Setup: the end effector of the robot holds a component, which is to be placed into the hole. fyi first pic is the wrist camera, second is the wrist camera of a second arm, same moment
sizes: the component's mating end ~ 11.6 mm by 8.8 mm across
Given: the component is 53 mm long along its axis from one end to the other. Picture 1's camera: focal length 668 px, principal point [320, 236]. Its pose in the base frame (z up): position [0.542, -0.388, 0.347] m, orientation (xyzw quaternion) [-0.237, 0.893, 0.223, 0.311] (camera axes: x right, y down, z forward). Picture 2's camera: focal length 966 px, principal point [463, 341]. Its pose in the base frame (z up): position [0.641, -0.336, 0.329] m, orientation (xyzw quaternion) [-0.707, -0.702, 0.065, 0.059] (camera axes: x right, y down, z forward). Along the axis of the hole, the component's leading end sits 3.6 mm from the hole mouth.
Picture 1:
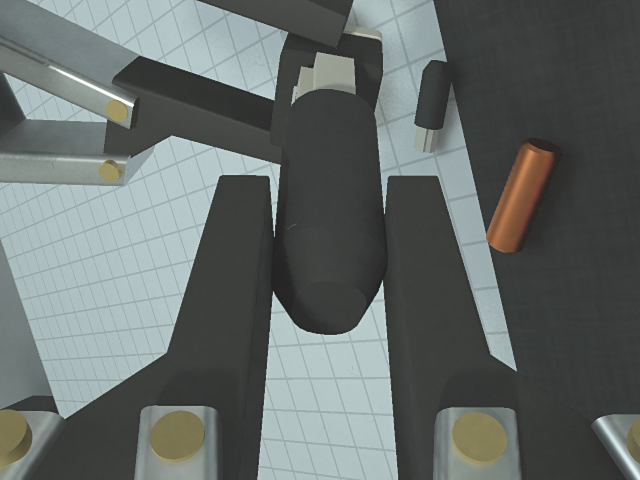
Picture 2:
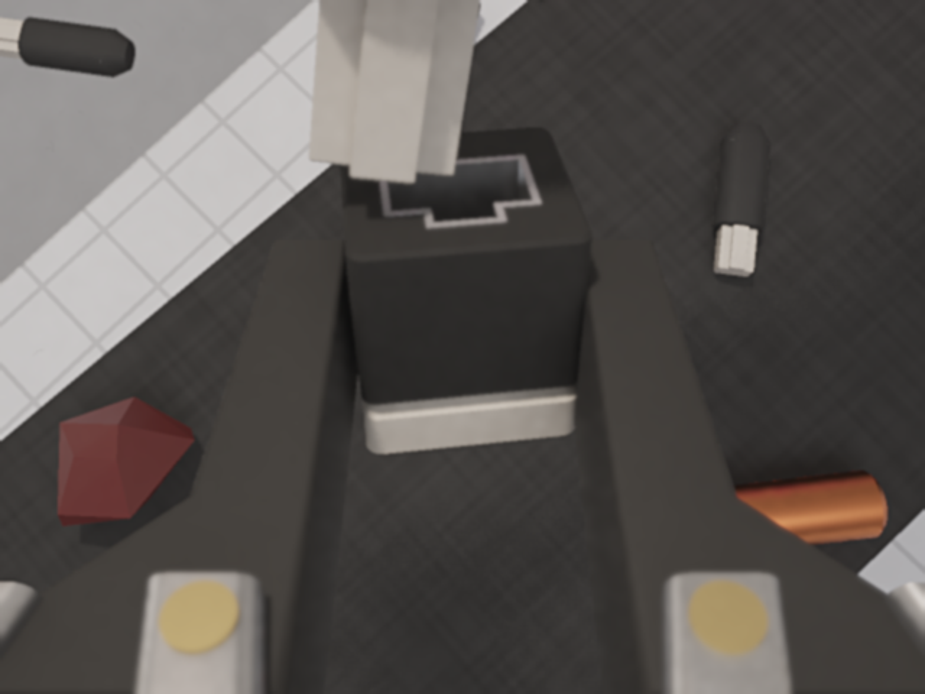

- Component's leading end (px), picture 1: [328, 83]
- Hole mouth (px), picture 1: [324, 108]
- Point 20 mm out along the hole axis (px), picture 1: [316, 155]
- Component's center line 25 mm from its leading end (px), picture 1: [328, 169]
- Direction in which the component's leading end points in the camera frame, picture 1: [0.01, -0.70, 0.72]
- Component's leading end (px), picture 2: [380, 152]
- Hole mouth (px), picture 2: [457, 184]
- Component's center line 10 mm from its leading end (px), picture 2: [393, 33]
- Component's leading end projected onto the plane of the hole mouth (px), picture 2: [382, 190]
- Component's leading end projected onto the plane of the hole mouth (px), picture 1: [329, 76]

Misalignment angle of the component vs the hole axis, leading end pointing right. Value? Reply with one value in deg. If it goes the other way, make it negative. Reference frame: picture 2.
-10

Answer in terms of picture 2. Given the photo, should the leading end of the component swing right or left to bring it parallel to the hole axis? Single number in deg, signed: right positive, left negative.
10

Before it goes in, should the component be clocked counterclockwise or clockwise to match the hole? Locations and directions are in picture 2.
counterclockwise

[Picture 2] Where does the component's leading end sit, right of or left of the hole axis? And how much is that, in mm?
6.4 mm left

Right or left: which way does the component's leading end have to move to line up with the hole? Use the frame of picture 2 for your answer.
Right

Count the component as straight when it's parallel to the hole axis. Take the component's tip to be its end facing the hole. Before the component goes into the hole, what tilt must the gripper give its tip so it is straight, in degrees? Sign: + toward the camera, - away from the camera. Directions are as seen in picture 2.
-6°

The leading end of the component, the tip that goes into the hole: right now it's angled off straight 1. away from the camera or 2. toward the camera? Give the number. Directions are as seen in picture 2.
2

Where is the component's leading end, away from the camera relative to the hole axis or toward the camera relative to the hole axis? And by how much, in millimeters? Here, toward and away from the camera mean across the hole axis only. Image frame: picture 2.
0.4 mm toward

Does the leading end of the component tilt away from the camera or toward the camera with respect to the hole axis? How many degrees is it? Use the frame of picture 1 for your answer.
10 degrees toward

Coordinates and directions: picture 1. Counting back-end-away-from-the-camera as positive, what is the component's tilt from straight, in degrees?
10 degrees

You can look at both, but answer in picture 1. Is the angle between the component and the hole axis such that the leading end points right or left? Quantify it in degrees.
5 degrees left

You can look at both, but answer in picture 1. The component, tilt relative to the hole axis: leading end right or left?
Left
